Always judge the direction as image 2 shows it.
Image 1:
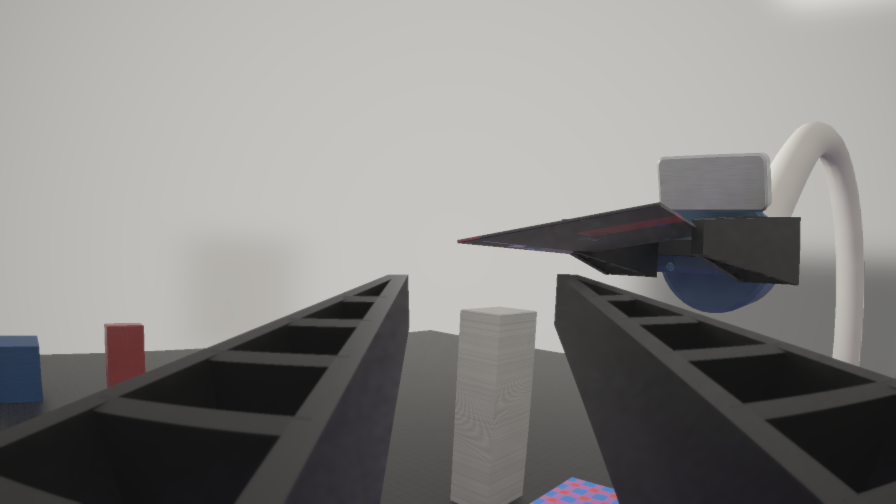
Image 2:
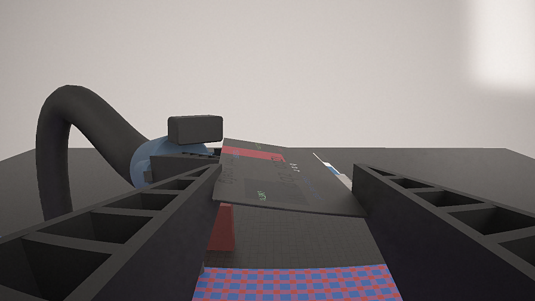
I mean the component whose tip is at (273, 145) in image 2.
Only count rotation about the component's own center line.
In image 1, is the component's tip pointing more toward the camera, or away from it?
Toward
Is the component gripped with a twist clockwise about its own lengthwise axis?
Yes
